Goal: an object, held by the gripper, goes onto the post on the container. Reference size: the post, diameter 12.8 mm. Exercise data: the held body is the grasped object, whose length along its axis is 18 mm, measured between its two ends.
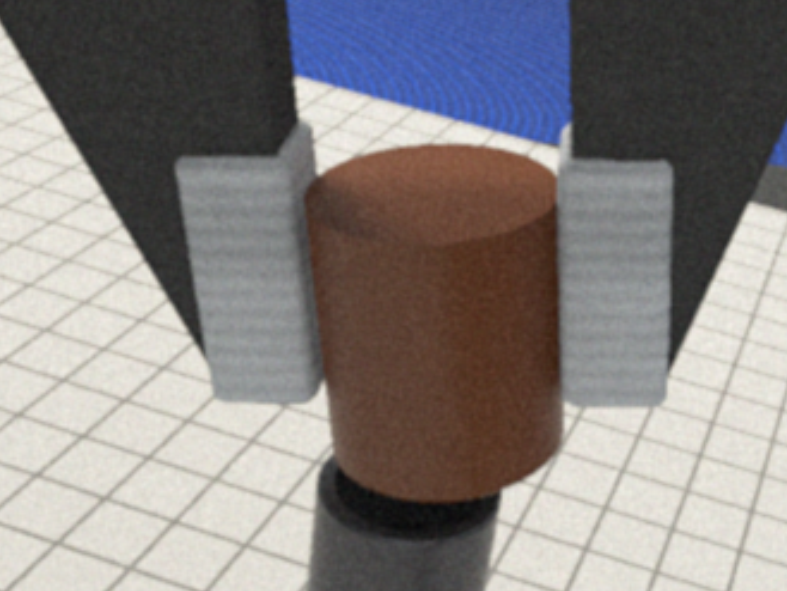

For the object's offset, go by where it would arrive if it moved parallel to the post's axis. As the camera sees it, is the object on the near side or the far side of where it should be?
the far side
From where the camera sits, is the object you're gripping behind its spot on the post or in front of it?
Behind
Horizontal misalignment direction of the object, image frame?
right
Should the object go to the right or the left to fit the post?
It should go to the left.
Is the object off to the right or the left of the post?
It's off to the right.
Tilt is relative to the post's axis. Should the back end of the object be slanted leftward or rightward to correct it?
It should be slanted rightward.
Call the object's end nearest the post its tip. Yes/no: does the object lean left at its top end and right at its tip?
yes
